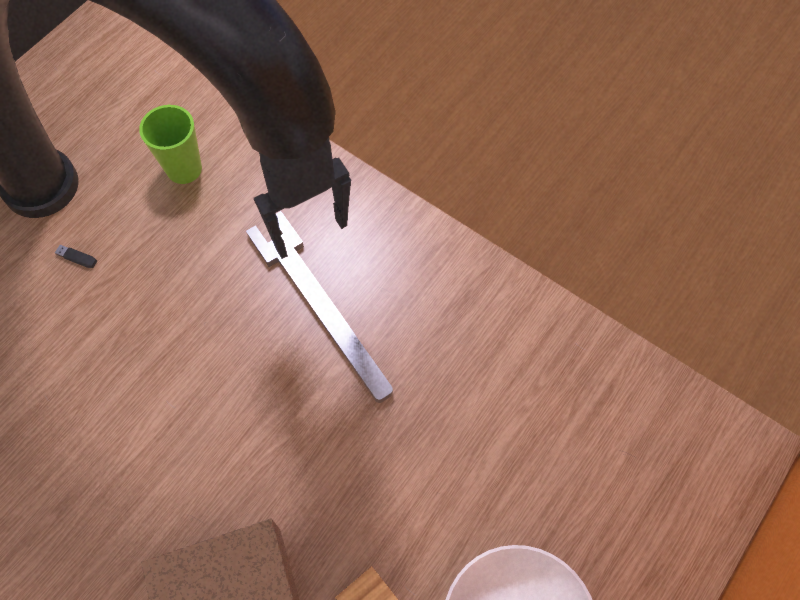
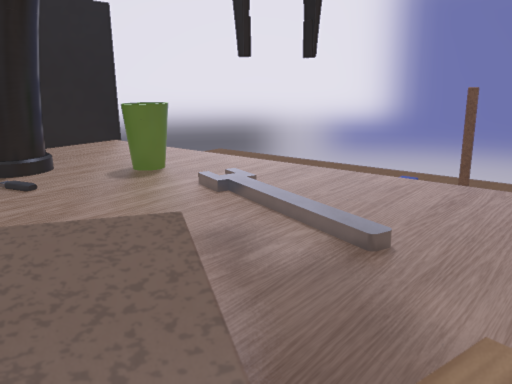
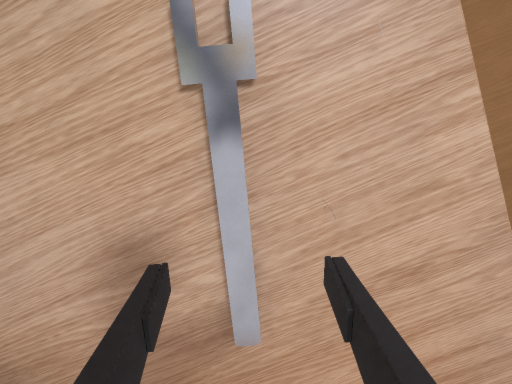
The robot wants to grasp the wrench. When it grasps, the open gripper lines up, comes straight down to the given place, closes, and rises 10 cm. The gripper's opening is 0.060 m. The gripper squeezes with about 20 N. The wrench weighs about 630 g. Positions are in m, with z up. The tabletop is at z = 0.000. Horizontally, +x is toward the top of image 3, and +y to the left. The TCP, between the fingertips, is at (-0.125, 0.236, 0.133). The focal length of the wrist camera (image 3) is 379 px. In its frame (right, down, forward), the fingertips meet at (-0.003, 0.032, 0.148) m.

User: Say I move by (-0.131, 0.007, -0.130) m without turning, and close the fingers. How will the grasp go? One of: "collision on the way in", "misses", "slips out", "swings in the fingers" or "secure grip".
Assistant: swings in the fingers
